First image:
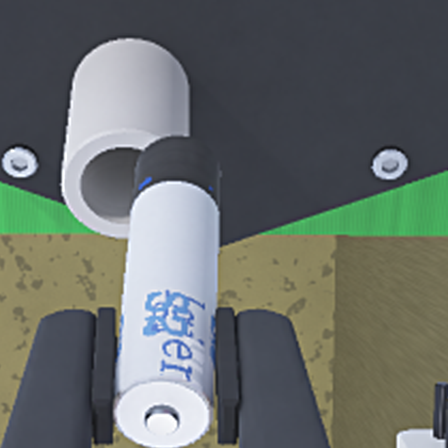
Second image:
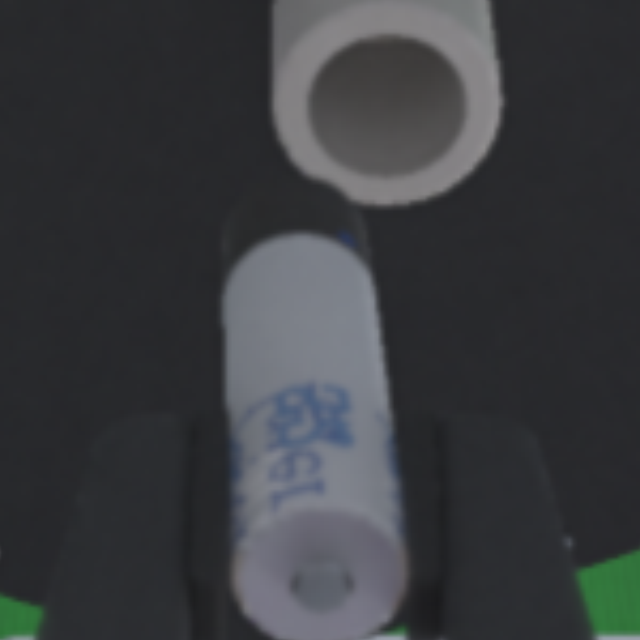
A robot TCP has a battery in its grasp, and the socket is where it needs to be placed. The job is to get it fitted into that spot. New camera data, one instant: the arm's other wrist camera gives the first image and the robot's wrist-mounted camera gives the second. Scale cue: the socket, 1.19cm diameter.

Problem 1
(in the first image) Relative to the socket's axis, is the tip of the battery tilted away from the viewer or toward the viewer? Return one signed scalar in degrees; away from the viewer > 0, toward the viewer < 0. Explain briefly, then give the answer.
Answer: If it were straight, the battery would be seen about 31° from end-on
It's seen about 35° from end-on
Its tail end leans 35 - 31 = 4° away from the viewer, so its tip points toward the viewer
Final answer: -4

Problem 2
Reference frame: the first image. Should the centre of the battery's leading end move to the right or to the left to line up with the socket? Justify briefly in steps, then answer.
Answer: Tip at (178, 169), socket at (125, 186)
Gap along the axis ≈ 7.0 mm
Pushed straight in, it lands at (178, 140)
Its miss has a component of 51.6 px to the right
Scale that way ≈ 7.73 px/mm
Offset = 51.6 / 7.73 = 6.7 mm
Final answer: Left

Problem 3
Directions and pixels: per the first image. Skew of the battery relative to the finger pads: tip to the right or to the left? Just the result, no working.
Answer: Right

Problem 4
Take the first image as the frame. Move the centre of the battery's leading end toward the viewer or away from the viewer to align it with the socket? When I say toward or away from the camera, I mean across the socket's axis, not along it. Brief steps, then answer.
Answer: The first image: tip at (178, 169), socket at (125, 186)
The second image: tip at (294, 236), socket at (387, 107)
Let g be the gap along the axis, d the offset away from the first image's camera, and s the offset to the right in the first image
s ≈ 6.7 mm
In the first image it looks -2.5 mm out along the axis: 0.53 g + 0.85 d - 0.03 s = -2.5
In the second image it looks 8.8 mm out along the axis: 0.47 g - 0.88 d - 0.1 s = 8.8
Solving: g = 7.0 mm, d = -7.0 mm
Final answer: Away

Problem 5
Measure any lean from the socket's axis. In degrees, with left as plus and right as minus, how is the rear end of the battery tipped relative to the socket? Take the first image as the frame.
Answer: +2°

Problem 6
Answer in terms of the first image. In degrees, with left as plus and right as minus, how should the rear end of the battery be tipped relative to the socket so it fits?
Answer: -2°
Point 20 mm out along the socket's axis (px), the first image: (120, 274)
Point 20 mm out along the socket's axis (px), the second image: (396, 247)
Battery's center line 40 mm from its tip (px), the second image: (318, 540)
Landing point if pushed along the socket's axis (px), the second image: (294, 189)

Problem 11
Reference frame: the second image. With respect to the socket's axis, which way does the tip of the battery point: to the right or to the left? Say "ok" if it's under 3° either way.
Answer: ok
